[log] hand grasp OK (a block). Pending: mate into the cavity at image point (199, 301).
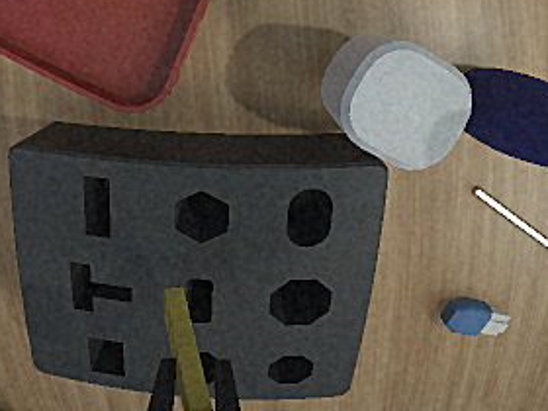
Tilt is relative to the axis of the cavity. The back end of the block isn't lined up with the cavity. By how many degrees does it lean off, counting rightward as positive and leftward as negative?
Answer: +20°

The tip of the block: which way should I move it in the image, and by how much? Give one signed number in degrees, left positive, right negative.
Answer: -20°

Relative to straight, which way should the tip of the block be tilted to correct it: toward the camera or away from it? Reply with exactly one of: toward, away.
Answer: away

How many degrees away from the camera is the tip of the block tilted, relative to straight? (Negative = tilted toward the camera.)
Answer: -22°

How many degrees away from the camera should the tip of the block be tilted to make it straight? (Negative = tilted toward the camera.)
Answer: 22°

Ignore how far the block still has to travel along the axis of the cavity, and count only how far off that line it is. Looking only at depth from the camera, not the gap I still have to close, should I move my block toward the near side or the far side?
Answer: Toward the far side.

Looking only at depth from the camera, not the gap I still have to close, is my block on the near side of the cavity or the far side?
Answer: It's on the near side.

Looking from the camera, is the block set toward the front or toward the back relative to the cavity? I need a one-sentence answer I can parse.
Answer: It is set toward the front.

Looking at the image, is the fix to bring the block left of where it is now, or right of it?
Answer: The fix is to bring it right.

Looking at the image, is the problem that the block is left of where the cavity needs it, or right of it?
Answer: It's left of it.
